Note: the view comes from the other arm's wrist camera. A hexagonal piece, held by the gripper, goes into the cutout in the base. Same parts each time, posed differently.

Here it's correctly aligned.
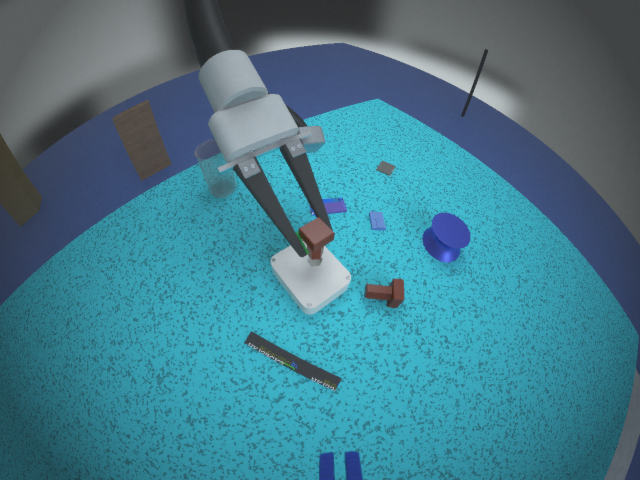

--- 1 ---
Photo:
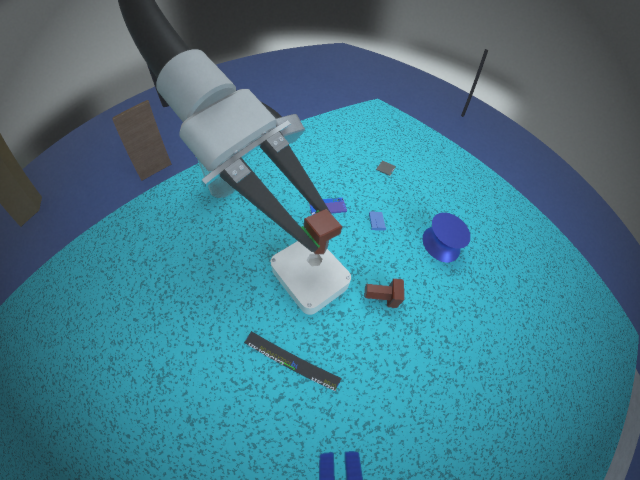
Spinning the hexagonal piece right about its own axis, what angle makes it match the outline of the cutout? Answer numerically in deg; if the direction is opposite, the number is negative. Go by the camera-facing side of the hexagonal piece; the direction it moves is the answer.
4

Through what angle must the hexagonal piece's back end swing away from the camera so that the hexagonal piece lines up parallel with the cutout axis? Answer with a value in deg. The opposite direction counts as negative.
-2

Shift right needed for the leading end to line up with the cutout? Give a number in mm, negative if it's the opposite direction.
-4

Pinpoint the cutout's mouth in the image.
[314, 259]

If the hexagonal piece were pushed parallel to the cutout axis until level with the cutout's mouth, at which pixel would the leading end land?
[317, 262]

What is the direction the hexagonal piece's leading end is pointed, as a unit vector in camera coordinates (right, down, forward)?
[-0.10, 0.61, 0.79]

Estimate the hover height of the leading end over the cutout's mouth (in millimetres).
29 mm

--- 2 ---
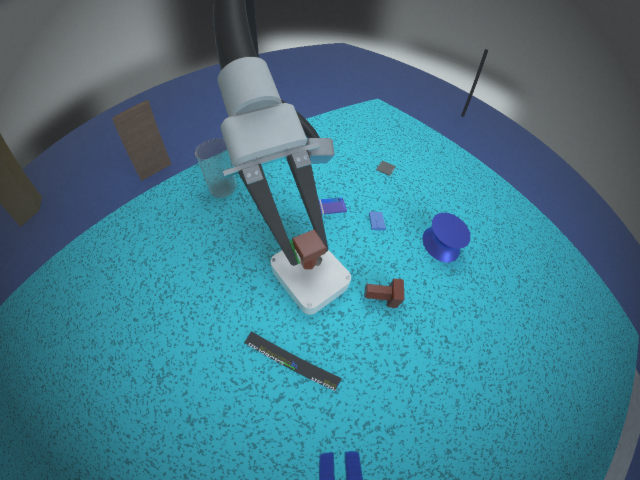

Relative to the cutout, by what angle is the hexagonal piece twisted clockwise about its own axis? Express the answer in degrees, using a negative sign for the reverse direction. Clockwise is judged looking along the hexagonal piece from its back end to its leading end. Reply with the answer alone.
10

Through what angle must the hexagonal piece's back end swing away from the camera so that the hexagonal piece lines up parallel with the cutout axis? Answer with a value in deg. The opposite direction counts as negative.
0

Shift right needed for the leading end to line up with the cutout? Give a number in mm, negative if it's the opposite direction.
7

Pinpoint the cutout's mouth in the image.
[314, 259]

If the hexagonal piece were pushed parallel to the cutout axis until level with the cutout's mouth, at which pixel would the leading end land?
[308, 263]

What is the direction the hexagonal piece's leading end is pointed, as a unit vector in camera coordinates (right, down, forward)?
[-0.05, 0.57, 0.82]

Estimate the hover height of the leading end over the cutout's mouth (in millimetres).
1 mm

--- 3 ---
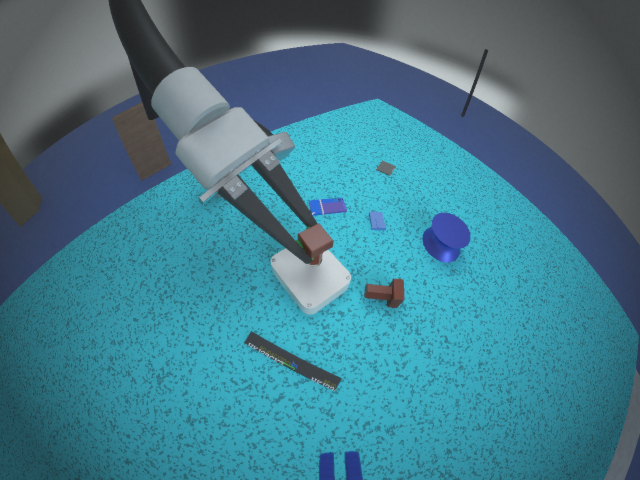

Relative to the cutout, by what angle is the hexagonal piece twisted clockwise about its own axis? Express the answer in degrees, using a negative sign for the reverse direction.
4

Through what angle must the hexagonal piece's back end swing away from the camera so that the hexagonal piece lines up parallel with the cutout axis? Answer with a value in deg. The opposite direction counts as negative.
1

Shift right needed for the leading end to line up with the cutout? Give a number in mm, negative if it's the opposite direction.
1

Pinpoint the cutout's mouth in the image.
[314, 259]

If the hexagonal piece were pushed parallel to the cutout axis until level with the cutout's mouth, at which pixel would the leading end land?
[313, 263]

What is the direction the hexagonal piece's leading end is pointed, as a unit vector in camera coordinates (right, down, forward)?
[-0.06, 0.56, 0.83]

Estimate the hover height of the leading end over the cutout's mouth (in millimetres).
11 mm

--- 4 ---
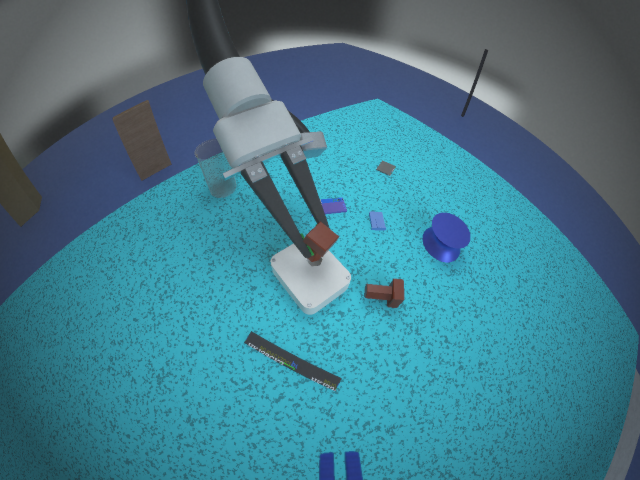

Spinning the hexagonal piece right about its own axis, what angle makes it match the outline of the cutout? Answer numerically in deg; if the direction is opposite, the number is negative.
-16

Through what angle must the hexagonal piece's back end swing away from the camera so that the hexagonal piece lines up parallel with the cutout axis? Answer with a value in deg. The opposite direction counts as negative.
2

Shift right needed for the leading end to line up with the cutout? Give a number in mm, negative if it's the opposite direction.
3

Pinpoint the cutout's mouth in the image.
[314, 259]

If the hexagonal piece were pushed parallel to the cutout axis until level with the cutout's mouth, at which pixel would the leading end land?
[312, 257]

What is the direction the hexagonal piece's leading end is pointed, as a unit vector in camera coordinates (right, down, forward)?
[-0.27, 0.52, 0.81]

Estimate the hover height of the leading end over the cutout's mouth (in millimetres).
5 mm

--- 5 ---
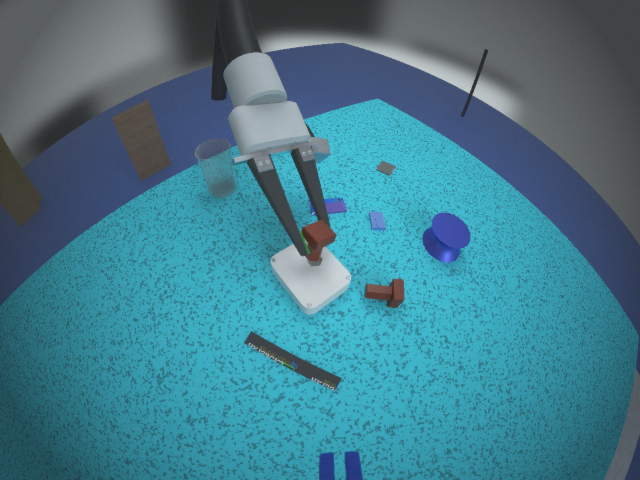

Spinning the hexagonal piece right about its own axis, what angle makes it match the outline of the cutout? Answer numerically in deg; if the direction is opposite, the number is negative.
0

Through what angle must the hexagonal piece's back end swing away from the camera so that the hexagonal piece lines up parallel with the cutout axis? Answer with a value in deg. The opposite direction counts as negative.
-8

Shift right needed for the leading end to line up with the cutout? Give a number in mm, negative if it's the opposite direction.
3

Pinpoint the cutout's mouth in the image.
[314, 259]

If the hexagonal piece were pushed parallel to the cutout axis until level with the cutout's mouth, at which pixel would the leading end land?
[312, 258]

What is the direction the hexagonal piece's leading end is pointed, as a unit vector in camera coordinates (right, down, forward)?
[-0.20, 0.67, 0.71]

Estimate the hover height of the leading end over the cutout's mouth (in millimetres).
4 mm

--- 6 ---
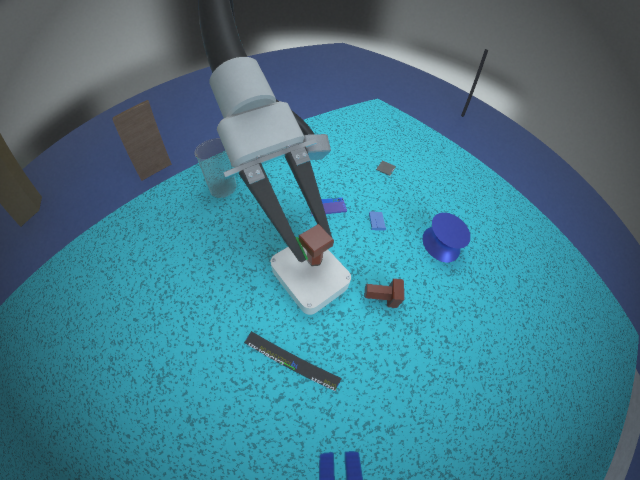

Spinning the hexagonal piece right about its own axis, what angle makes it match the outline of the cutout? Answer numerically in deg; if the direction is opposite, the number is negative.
0

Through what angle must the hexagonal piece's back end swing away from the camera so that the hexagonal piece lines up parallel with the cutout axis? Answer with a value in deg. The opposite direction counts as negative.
0

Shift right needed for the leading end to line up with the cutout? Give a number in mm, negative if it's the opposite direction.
0

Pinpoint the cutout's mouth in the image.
[314, 259]

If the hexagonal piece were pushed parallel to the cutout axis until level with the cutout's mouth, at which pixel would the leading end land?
[314, 259]

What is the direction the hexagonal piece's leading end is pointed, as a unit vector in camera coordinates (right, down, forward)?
[-0.05, 0.57, 0.82]

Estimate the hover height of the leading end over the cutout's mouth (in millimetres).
2 mm

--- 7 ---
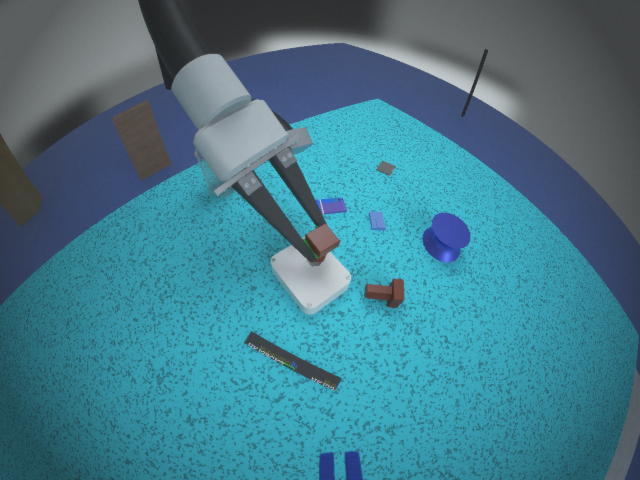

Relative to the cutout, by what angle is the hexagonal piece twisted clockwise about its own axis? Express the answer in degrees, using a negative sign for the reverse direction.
2

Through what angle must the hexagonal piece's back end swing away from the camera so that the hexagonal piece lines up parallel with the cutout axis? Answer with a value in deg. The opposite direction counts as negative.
5

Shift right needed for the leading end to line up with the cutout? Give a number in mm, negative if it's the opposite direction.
-4

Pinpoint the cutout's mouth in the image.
[314, 259]

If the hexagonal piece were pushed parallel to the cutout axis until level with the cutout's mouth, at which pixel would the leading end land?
[318, 257]

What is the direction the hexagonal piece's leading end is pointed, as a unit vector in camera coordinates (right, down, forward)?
[-0.11, 0.49, 0.87]

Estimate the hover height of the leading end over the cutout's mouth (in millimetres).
3 mm
